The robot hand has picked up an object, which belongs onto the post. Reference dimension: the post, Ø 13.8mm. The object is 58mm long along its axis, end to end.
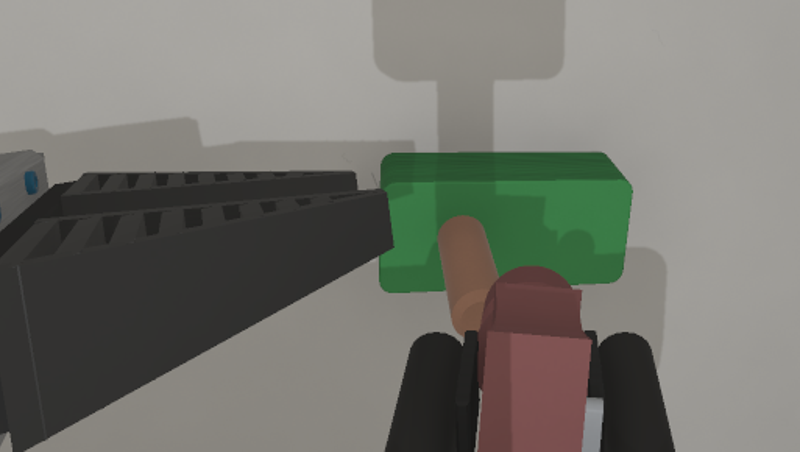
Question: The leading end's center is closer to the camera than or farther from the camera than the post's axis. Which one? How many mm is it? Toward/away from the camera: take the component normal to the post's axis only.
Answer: closer, 1.4 mm
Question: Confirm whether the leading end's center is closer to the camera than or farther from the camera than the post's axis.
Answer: closer
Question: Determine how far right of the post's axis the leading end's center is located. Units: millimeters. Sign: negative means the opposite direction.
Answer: 11.6
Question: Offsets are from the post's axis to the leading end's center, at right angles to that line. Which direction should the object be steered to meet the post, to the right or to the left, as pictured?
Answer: It should be steered to the left.
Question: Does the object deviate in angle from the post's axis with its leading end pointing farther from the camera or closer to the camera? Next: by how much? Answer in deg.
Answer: farther, 15.9°
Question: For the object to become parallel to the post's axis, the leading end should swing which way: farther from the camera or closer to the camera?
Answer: closer
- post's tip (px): x=481, y=319
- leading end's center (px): x=531, y=311
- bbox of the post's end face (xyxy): [460, 301, 501, 337]
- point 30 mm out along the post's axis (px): x=502, y=408
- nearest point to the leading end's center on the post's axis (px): x=484, y=333
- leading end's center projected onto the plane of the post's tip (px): x=526, y=299
